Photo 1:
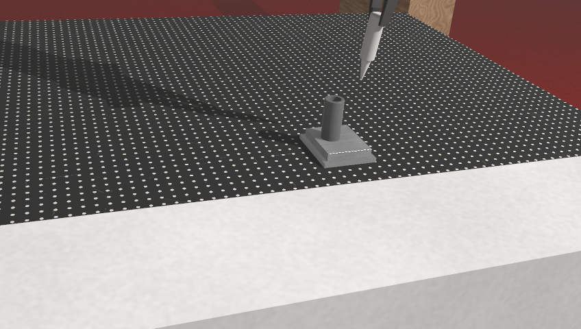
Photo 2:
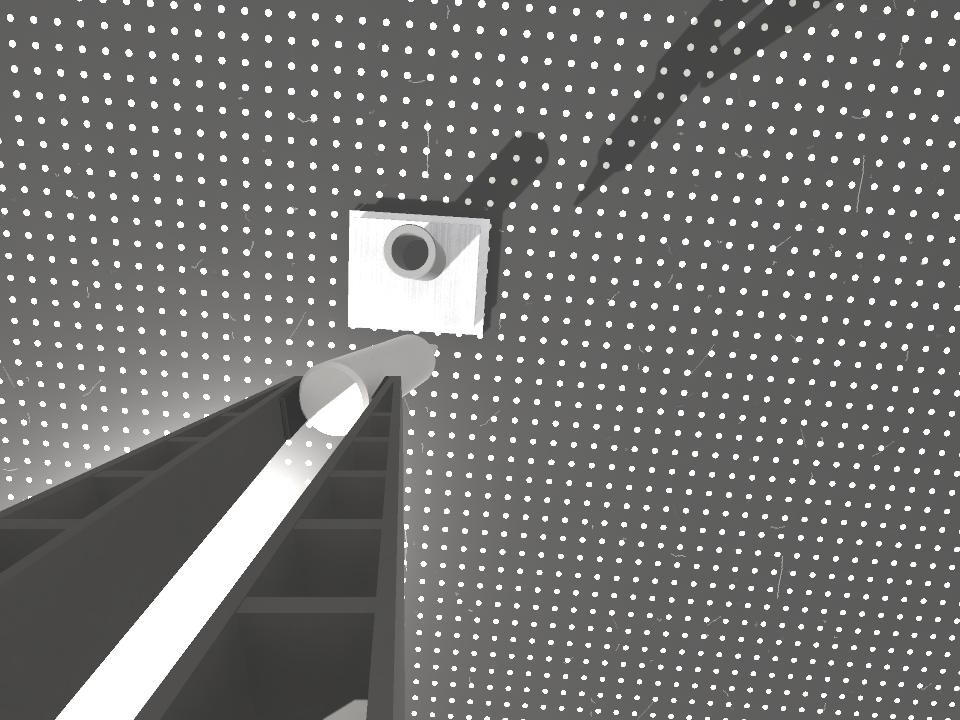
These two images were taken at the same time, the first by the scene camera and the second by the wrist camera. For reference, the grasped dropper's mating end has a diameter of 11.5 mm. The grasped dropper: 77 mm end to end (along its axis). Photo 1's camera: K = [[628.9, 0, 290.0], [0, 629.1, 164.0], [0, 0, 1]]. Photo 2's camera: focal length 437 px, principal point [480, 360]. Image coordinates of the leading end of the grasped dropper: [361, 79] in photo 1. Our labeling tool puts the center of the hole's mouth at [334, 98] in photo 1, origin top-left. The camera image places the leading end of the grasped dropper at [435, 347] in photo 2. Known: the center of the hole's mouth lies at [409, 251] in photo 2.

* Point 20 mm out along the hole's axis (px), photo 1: [336, 81]
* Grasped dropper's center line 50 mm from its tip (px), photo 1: [372, 38]
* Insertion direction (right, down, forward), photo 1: [-0.07, 0.88, 0.47]
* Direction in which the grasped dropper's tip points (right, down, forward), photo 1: [-0.16, 0.78, 0.60]
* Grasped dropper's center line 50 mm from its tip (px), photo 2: [382, 374]
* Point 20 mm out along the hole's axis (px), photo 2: [400, 246]
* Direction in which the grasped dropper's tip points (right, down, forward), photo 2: [0.19, -0.18, 0.97]
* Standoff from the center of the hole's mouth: 15.2 mm
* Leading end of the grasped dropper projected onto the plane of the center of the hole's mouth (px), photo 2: [438, 342]
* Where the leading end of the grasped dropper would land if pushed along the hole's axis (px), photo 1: [359, 91]
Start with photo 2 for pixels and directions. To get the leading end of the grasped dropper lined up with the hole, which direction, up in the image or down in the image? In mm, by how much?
Up, 37.2 mm
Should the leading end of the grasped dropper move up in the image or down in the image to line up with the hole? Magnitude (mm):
Up, 37.2 mm
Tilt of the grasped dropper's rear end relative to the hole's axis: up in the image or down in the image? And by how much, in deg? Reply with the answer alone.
Down, 1°
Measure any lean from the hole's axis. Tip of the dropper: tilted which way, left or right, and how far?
11° to the right
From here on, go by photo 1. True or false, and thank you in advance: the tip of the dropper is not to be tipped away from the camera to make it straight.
True
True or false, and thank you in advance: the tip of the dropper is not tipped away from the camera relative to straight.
False
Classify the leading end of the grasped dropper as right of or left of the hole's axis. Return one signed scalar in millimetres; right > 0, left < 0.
26.0
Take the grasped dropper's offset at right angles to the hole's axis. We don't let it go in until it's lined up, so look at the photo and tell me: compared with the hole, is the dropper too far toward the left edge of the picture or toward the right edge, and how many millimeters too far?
Toward the right edge, 26.0 mm
